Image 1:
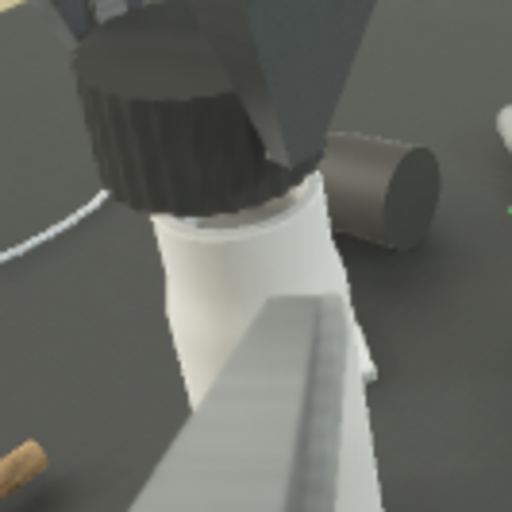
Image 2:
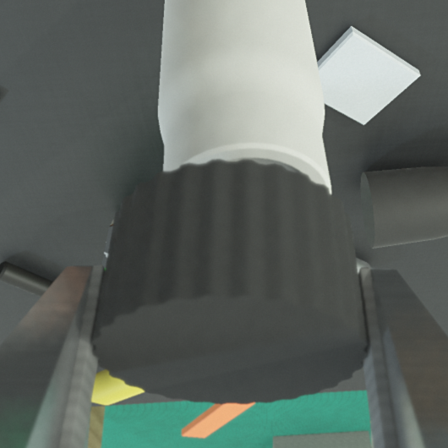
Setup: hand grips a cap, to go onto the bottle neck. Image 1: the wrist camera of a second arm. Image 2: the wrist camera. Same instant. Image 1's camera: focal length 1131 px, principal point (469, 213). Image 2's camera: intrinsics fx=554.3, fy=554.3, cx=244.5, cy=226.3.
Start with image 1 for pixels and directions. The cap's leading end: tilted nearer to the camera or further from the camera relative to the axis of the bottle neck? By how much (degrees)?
2.5° further
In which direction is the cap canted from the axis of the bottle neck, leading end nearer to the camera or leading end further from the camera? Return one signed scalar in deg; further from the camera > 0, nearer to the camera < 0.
2.5
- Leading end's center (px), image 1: (213, 154)
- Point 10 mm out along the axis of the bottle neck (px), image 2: (250, 255)
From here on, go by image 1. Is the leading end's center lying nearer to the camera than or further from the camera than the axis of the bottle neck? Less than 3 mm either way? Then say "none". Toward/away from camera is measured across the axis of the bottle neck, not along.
Nearer
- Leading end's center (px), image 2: (233, 238)
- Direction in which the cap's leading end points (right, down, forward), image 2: [0.00, -0.81, 0.58]
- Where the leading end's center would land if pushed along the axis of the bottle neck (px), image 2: (230, 186)
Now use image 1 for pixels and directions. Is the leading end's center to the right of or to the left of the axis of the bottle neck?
Left
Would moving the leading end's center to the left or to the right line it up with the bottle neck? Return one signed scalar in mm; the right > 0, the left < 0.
2
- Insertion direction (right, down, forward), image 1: [0.07, 0.84, 0.54]
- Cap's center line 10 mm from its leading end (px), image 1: (203, 96)
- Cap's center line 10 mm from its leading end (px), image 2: (231, 299)
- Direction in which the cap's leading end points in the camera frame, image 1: [0.03, 0.82, 0.57]
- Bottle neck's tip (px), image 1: (236, 190)
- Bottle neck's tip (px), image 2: (247, 204)
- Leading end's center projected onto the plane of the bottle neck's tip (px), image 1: (225, 208)
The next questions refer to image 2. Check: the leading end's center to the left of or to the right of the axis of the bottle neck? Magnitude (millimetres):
2 mm left
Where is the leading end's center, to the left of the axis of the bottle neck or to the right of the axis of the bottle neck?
Left
